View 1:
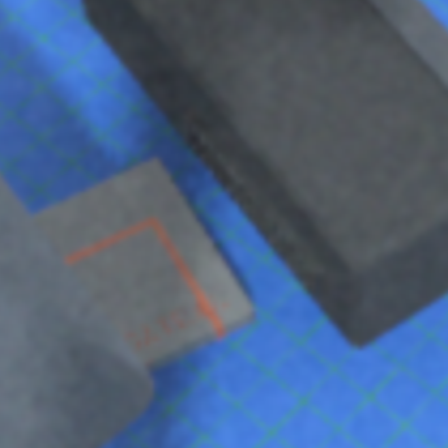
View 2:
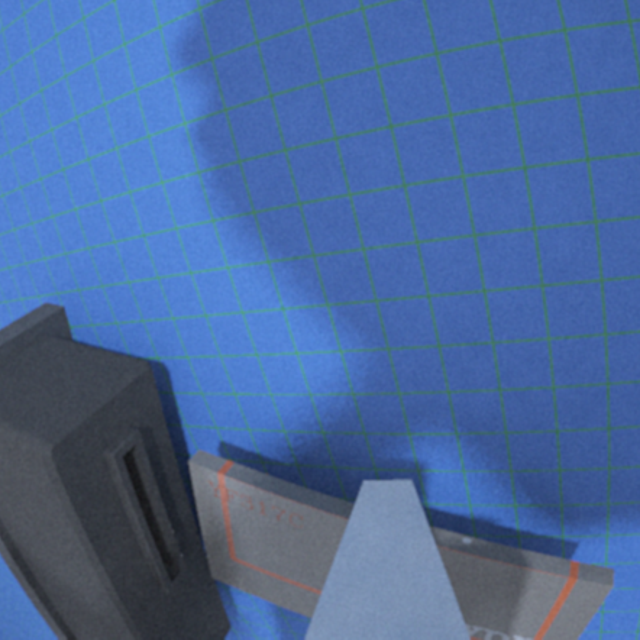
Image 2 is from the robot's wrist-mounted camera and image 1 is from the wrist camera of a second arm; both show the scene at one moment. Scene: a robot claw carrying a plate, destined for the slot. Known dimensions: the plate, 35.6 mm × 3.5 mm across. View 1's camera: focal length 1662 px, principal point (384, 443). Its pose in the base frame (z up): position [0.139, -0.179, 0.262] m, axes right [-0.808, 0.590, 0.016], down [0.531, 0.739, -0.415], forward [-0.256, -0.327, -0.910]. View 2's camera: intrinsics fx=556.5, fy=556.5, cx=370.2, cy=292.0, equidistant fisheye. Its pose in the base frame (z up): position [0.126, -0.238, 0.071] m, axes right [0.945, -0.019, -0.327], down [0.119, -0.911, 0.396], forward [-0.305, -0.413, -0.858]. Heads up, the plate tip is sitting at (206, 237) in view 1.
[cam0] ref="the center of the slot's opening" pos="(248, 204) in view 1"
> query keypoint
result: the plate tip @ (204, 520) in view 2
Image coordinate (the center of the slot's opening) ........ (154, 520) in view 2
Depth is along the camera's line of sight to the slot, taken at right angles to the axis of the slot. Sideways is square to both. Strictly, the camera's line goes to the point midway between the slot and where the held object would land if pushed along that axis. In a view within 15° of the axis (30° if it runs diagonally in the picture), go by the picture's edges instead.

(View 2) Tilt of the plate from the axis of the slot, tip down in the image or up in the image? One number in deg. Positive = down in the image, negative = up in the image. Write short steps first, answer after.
Tip at (204, 520)
50 mm back along its center line: (456, 607)
If it were straight, that would be at (460, 591)
The difference has a component of 16.2 px down in the image
At about 5.61 px/mm, that's 16.2 / 5.61 = 2.9 mm
Its back end leans asin(2.9 / 50) = 3° that way, so its tip points up in the image
Answer: -3
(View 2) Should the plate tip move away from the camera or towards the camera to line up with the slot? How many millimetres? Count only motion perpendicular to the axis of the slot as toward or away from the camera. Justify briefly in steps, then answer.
View 2: tip at (204, 520), slot at (154, 520)
View 1: tip at (206, 237), slot at (248, 204)
Let g be the gap along the axis, d the offset away from view 2's camera, and s the offset downward in view 2
s ≈ -3.8 mm
In view 2 it looks 9.2 mm out along the axis: 0.83 g + 0.56 d + 0.01 s = 9.2
In view 1 it looks 1.1 mm across the axis (down is positive): -0.45 d - 0.9 s = 1.1
Solving: g = 7.7 mm, d = 5.2 mm
Answer: Towards, 5.2 mm
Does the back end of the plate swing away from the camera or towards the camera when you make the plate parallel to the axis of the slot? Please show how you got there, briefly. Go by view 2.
If it were straight, the plate would be seen about 61° from end-on
It's seen about 65° from end-on
Its back end leans 65 - 61 = 4° away from the camera, so its tip points towards the camera
Answer: Towards
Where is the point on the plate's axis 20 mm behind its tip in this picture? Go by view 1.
(102, 287)
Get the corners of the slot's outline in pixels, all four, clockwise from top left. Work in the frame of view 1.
(188, 125), (308, 273), (309, 285), (190, 139)
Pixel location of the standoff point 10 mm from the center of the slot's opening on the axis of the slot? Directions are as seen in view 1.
(199, 233)
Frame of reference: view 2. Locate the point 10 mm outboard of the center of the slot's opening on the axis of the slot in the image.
(196, 537)
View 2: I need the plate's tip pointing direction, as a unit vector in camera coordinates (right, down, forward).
[-0.94, -0.21, 0.27]
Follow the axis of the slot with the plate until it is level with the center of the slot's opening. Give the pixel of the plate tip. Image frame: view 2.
(173, 508)
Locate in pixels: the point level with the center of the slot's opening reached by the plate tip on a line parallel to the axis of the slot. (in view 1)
(243, 215)
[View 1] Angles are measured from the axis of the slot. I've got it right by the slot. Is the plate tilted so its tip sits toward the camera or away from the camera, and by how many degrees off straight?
Tip toward the camera, 3°
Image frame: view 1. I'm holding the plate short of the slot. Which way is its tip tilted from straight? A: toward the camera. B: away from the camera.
A
